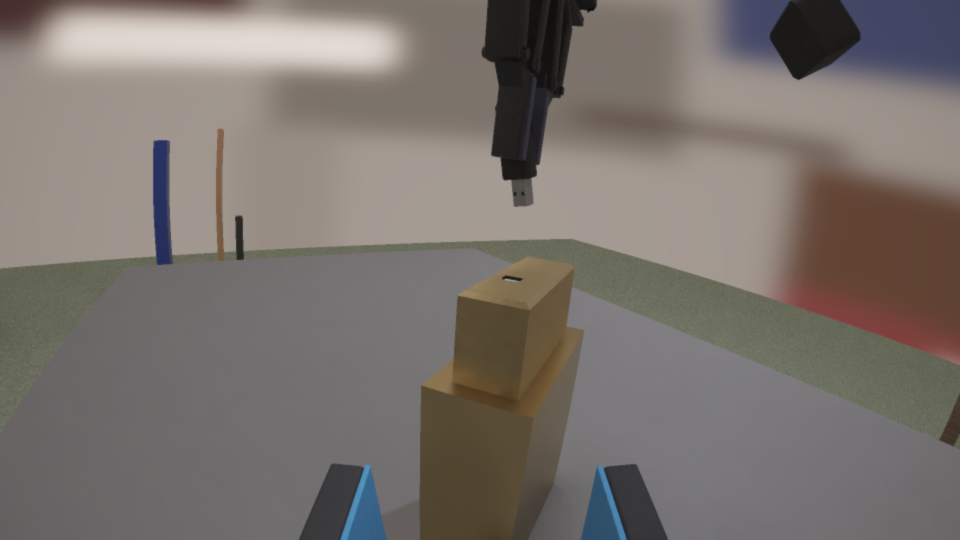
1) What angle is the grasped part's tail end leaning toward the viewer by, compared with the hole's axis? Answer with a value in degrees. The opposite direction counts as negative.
4
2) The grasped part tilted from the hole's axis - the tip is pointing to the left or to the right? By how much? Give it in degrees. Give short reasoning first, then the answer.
Tip at [522, 205]
10 mm back along its center line: [520, 182]
If it were straight, that would be at [524, 182]
The difference has a component of 4.1 px to the left
At about 2.3 px/mm, that's 4.1 / 2.3 = 1.8 mm
Its tail end leans asin(1.8 / 10) = 10° that way, so its tip points to the right
Final answer: right, 10°
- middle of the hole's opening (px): [511, 278]
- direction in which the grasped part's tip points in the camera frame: [0.11, 0.95, 0.28]
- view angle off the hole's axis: 75°
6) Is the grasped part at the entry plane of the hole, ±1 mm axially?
no
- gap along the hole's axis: 32.1 mm
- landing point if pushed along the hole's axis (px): [515, 276]
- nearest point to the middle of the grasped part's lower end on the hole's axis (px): [518, 205]
